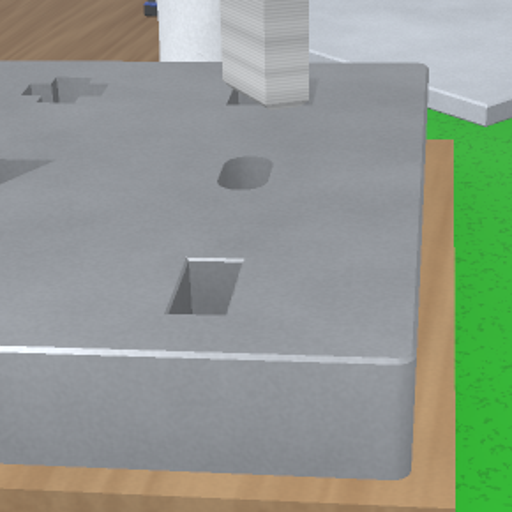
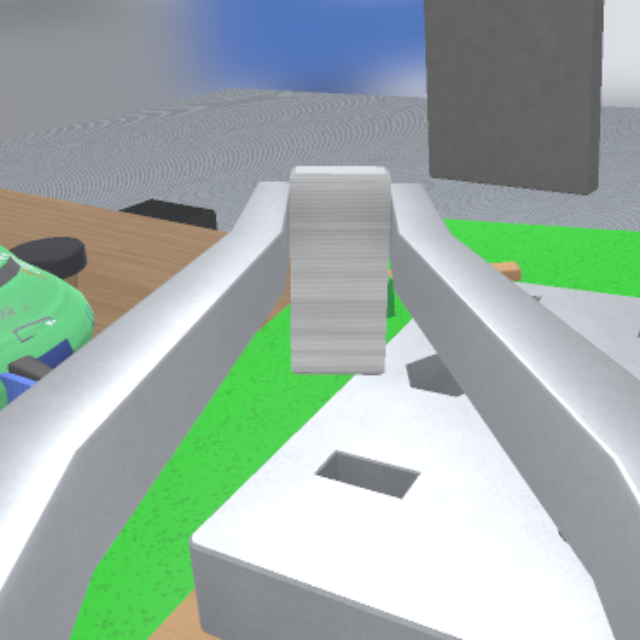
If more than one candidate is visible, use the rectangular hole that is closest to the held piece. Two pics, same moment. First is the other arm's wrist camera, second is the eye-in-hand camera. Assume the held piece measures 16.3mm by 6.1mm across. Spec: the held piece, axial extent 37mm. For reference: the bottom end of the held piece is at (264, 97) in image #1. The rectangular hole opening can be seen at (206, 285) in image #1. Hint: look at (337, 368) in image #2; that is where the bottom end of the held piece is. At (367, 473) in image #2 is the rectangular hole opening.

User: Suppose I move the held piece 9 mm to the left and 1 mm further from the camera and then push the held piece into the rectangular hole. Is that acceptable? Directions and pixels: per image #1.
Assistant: No. Tilt the held piece's upper end 5° nearer to the camera, pivoting on its leading end. Twist it 29° clockwise, as seen from its upper end. Then make that move, and guide it straight in.
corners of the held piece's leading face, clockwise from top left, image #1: (231, 88), (259, 85), (299, 106), (269, 110)
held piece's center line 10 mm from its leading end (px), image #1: (263, 20)
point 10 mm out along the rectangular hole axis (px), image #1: (202, 222)
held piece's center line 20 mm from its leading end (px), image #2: (339, 264)
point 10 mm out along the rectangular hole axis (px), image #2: (364, 429)
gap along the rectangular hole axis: 28 mm
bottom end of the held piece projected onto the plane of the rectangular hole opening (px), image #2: (347, 501)
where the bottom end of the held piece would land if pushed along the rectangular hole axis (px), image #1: (269, 284)

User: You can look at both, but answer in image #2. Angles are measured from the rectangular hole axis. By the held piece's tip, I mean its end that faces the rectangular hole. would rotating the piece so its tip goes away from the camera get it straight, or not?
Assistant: no

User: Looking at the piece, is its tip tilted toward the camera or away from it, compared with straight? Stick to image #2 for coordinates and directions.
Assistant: away
